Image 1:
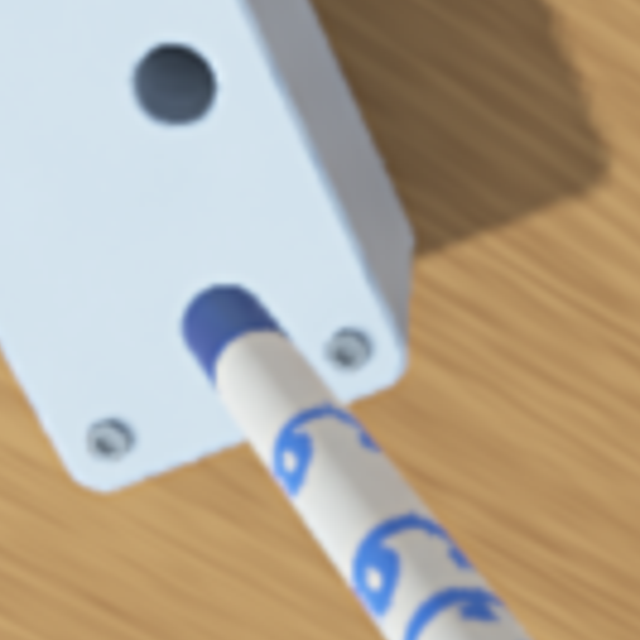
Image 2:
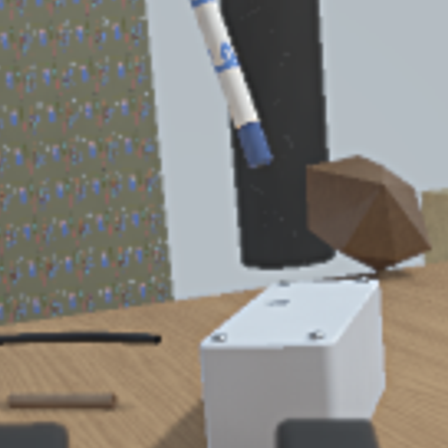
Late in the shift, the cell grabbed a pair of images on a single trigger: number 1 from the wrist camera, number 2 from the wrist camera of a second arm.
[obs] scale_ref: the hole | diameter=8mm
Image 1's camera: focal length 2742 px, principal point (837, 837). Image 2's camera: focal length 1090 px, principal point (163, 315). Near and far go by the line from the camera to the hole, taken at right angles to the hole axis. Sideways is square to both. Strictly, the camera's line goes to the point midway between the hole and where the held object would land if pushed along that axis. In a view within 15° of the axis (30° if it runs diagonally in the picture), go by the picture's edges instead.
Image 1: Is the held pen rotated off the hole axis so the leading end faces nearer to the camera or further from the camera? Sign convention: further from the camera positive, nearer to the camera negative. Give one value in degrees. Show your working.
Leading end at (222, 322)
50 mm back along its center line: (390, 548)
If it were straight, that would be at (167, 581)
The difference has a component of 76.0 px nearer to the camera
At about 12.94 px/mm, that's 76.0 / 12.94 = 5.9 mm
Its tail end leans asin(5.9 / 50) = 7° that way, so its leading end points further from the camera
So: 7
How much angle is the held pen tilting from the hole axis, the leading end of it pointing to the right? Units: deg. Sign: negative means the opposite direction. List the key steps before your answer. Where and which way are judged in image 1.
Leading end at (222, 322)
50 mm back along its center line: (390, 548)
If it were straight, that would be at (167, 581)
The difference has a component of 207.2 px to the right
At about 14.67 px/mm, that's 207.2 / 14.67 = 14.1 mm
Its tail end leans asin(14.1 / 50) = 16° that way, so its leading end points to the left
So: -16
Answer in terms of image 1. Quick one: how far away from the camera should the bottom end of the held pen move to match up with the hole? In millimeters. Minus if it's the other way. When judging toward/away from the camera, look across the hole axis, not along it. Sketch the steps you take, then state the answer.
Image 1: leading end at (222, 322), hole at (175, 85)
Image 2: leading end at (261, 164), hole at (276, 302)
Let g be the gap along the axis, d the offset away from image 1's camera, and s the offset to the right in image 1
s ≈ 9.1 mm
In image 1 it looks 17.1 mm out along the axis: 0.29 g + 0.95 d - 0.05 s = 17.1
In image 2 it looks 43.8 mm out along the axis: 0.98 g + 0.11 d + 0.15 s = 43.8
Solving: g = 42.7 mm, d = 5.4 mm
So: -5.4
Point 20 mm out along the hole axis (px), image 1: (155, 149)
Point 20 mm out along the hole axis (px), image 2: (271, 239)
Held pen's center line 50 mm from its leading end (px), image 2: (208, 15)
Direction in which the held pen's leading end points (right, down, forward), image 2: [0.34, 0.94, 0.00]
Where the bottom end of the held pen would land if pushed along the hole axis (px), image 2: (271, 297)
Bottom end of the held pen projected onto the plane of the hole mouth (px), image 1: (255, 165)
